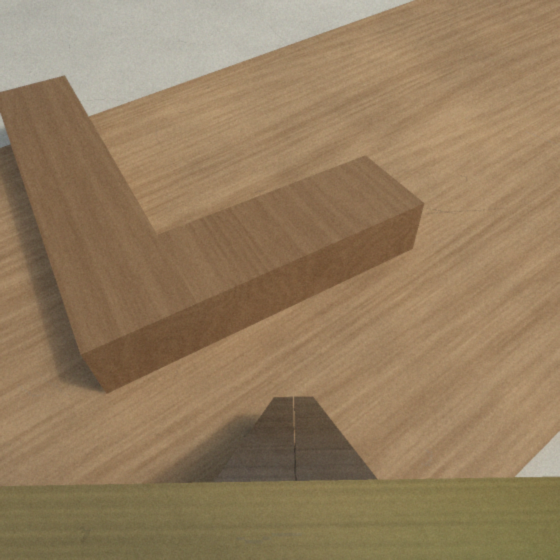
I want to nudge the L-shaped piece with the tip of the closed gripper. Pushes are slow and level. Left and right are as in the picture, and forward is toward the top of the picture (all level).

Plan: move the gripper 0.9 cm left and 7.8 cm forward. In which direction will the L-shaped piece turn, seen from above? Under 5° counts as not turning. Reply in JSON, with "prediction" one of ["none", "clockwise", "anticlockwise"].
{"prediction": "anticlockwise"}
